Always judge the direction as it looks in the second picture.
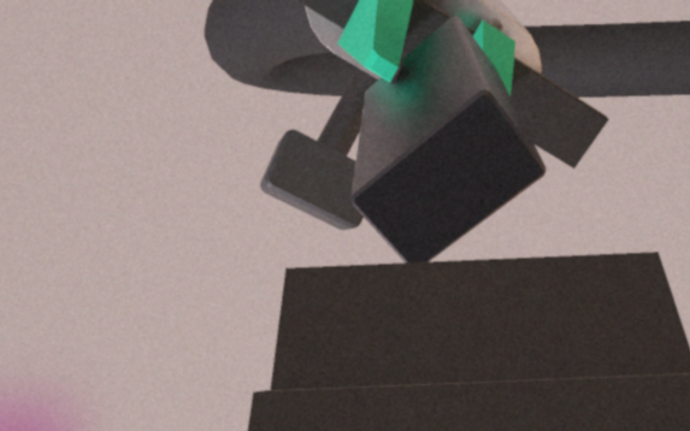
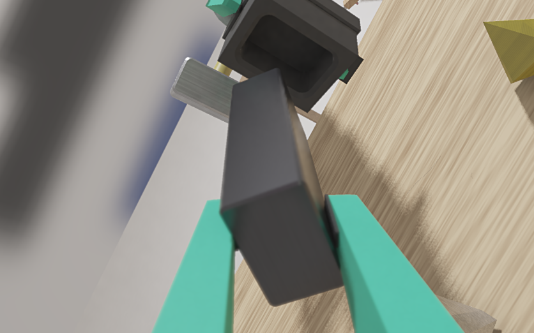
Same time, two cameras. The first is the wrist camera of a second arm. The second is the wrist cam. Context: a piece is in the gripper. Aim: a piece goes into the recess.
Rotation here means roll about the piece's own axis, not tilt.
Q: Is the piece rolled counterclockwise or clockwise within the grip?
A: Counterclockwise
